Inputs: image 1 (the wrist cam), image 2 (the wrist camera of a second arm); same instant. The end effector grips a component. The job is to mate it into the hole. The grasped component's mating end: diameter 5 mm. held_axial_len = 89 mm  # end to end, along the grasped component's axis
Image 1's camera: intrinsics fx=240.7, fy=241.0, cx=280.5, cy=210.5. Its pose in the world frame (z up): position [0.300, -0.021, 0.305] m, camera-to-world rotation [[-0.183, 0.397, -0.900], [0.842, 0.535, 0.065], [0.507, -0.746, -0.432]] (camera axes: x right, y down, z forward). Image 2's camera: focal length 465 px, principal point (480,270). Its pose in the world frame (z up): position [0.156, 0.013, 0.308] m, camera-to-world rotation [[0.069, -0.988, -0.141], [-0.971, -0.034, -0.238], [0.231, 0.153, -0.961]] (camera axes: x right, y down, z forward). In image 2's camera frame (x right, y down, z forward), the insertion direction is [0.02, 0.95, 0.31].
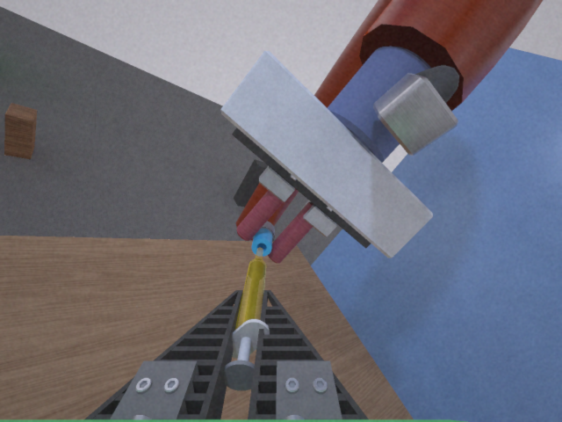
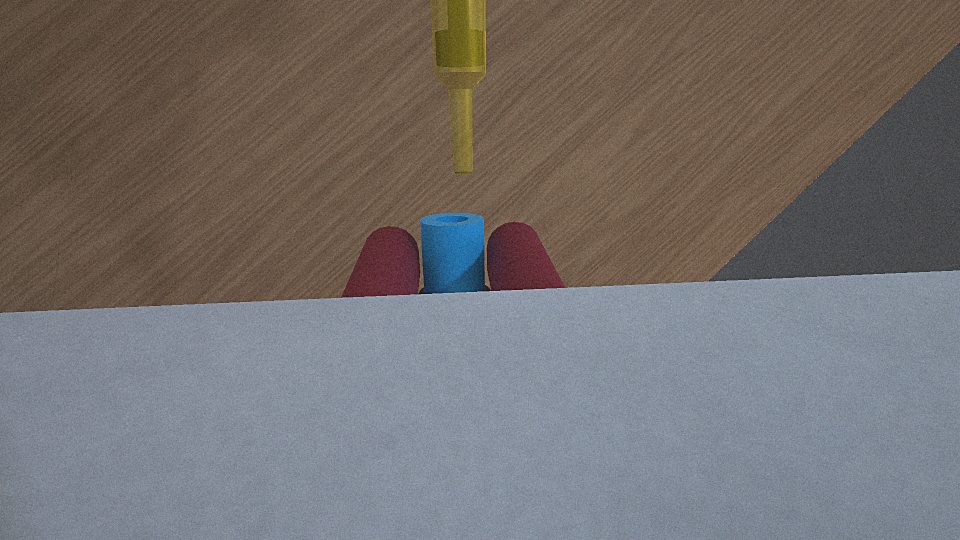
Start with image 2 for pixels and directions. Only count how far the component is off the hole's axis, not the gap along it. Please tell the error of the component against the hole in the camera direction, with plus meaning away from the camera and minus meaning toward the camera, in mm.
-3.0 mm
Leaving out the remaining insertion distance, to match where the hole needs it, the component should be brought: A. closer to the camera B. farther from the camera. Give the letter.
B
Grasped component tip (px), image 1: (260,250)
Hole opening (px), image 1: (261,247)
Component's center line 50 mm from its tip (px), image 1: (252,299)
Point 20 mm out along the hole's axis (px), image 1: (259,262)
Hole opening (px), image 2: (452,219)
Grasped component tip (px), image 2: (463,172)
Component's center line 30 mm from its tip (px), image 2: (458,20)
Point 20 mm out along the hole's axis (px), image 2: (448,130)
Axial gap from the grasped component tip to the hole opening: 11.1 mm
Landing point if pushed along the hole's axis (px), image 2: (464,221)
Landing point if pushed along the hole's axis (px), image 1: (261,242)
